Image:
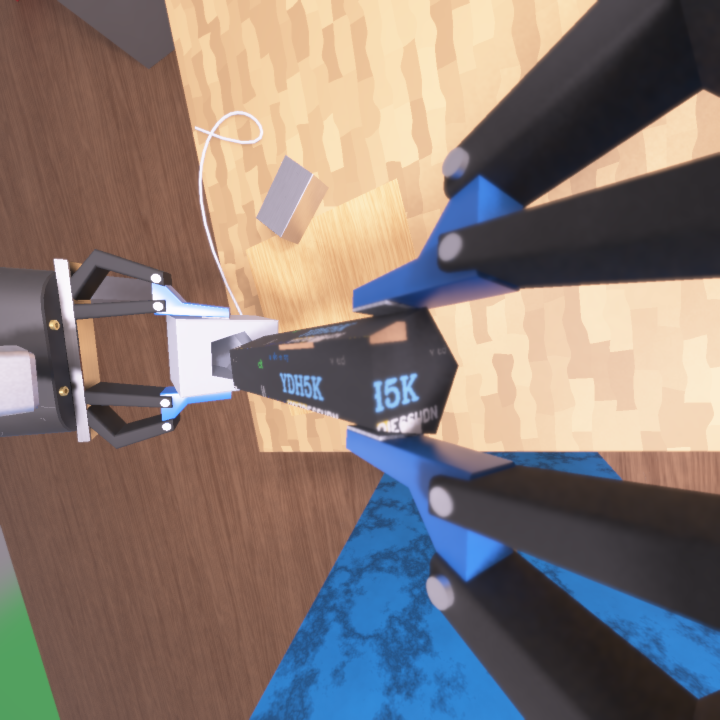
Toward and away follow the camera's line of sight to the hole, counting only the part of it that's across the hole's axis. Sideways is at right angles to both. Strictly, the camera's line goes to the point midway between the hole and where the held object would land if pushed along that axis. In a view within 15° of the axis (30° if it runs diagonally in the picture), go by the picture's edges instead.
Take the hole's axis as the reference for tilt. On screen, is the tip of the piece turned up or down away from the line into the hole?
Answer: down
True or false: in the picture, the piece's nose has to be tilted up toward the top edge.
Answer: True
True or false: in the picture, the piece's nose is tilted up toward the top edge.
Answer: False
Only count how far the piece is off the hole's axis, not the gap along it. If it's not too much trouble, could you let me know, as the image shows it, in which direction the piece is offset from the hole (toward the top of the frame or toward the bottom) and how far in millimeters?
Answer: Toward the top of the frame, 2.3 mm
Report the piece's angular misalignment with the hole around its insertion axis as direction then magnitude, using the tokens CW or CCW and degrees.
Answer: CCW 2
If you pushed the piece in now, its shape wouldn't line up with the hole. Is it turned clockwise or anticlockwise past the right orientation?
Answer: It's turned anticlockwise past it.
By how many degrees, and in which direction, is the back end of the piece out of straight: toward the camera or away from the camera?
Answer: 7°, toward the camera
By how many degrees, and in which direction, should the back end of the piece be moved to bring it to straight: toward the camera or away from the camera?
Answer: 7°, away from the camera
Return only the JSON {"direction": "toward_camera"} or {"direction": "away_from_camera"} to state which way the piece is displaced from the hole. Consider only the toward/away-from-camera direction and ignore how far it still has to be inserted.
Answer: {"direction": "away_from_camera"}
